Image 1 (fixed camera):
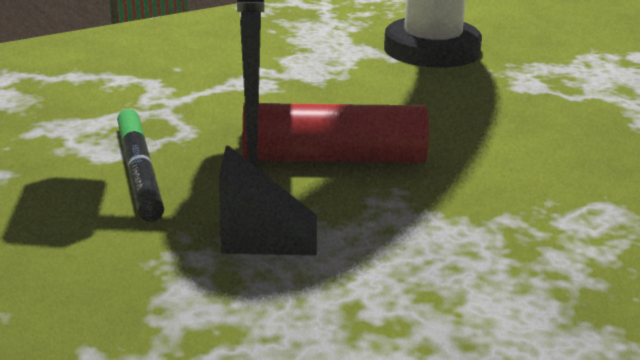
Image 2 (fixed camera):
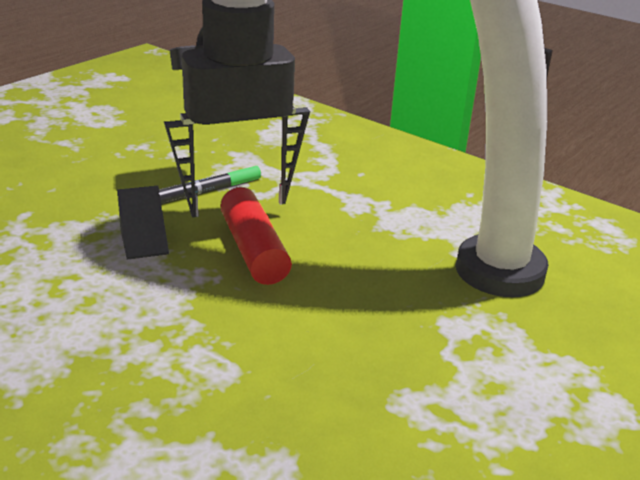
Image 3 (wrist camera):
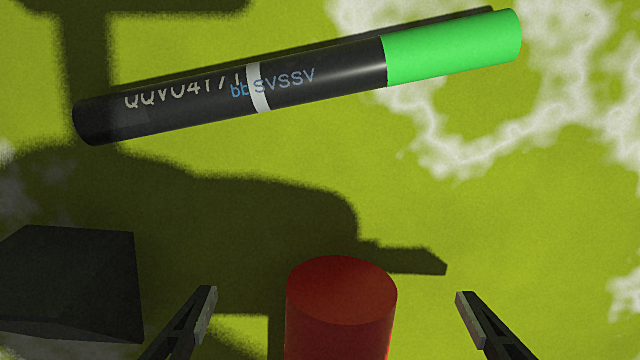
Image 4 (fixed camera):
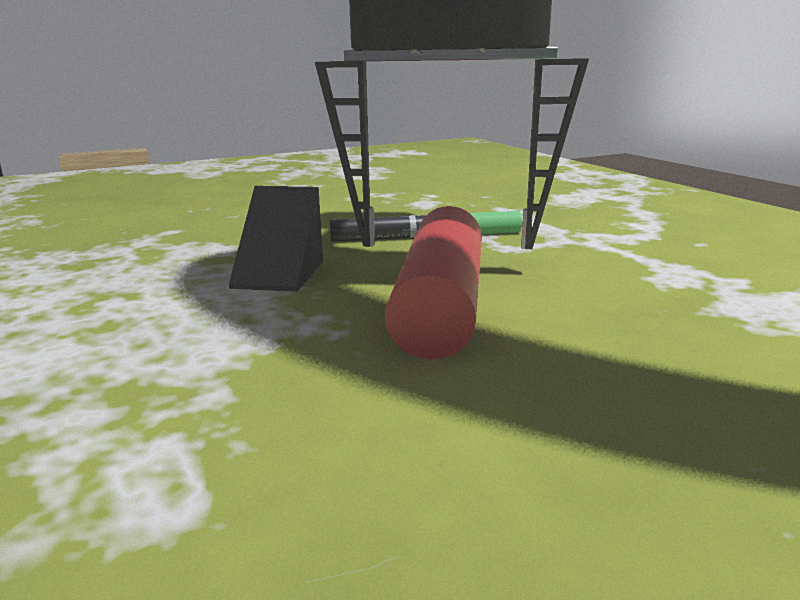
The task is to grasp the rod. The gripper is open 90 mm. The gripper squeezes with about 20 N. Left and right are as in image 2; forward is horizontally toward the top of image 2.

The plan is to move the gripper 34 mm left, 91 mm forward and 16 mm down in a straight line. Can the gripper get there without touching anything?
No
